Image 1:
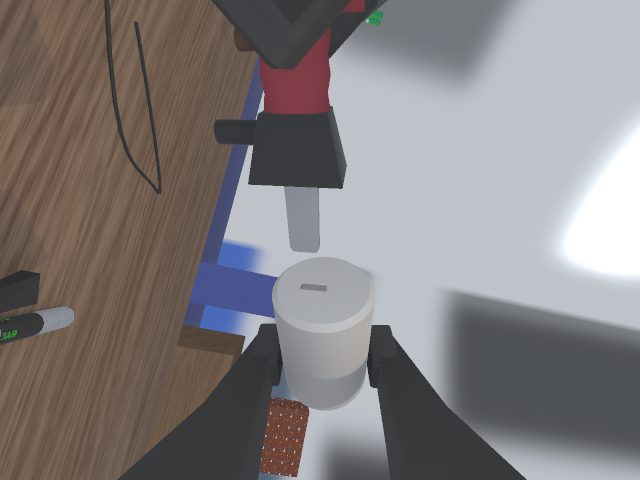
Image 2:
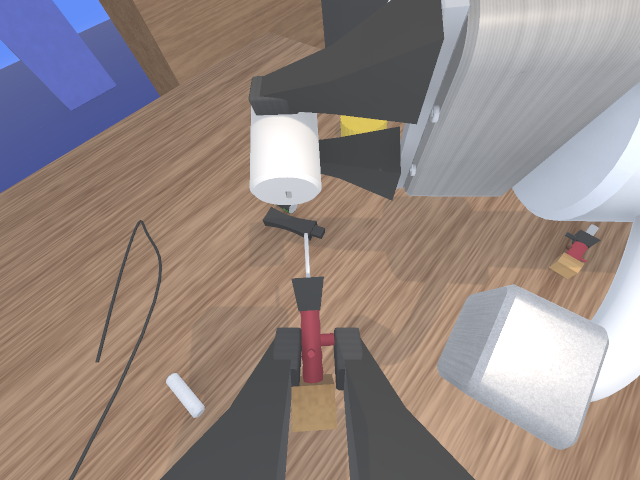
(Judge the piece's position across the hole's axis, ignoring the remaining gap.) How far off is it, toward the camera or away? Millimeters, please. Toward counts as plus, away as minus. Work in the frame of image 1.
+6 mm
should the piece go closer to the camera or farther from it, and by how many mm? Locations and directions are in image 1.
farther from the camera, 6 mm
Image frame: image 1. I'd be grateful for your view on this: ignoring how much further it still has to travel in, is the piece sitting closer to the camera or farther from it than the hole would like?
closer
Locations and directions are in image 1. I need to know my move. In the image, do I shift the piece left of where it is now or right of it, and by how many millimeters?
Right of it, 1 mm
